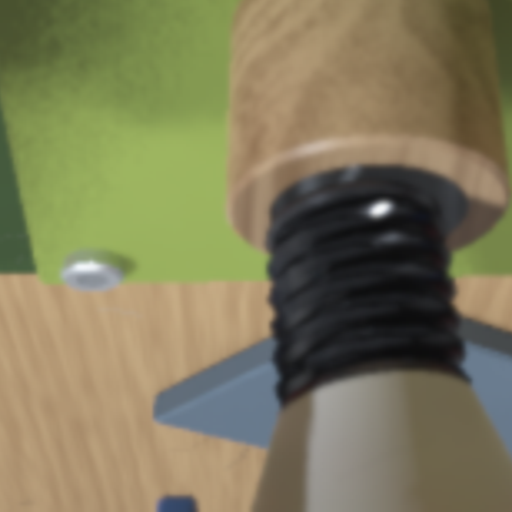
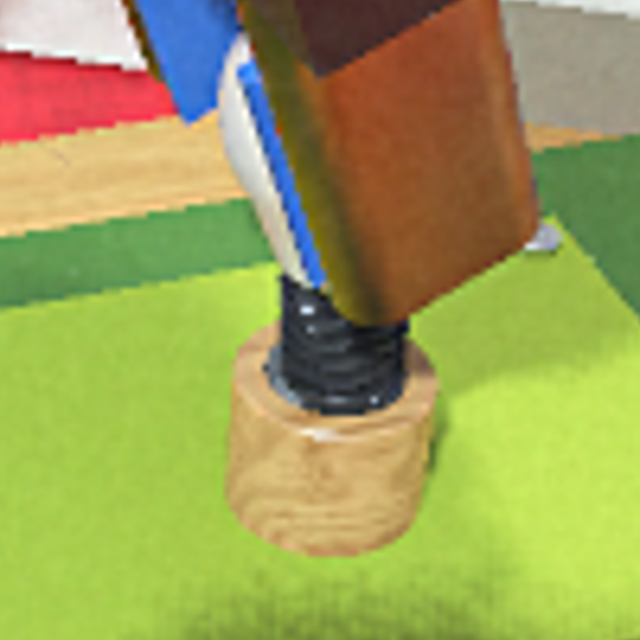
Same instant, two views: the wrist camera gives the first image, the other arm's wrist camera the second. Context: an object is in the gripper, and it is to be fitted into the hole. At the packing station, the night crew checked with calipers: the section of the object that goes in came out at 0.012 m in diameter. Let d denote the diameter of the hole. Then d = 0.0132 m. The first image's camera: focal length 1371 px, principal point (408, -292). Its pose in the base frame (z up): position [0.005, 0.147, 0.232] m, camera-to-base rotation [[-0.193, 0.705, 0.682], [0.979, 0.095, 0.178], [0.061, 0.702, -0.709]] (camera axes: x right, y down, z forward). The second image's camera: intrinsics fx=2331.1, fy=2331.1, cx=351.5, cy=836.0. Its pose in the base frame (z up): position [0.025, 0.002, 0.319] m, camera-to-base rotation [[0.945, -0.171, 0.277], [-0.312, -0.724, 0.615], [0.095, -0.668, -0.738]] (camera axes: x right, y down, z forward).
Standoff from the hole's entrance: 1 mm
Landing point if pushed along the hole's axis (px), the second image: (341, 378)
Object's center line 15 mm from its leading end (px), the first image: (383, 470)
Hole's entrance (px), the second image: (336, 371)
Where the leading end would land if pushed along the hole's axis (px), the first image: (354, 213)

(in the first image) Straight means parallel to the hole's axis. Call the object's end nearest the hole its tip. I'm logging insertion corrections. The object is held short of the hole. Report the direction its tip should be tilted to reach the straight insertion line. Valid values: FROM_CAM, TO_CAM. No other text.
TO_CAM
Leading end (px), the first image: (354, 222)
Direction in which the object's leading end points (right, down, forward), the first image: [-0.14, -0.67, 0.73]
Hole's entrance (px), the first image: (369, 212)
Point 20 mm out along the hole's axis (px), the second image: (357, 179)
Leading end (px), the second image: (342, 372)
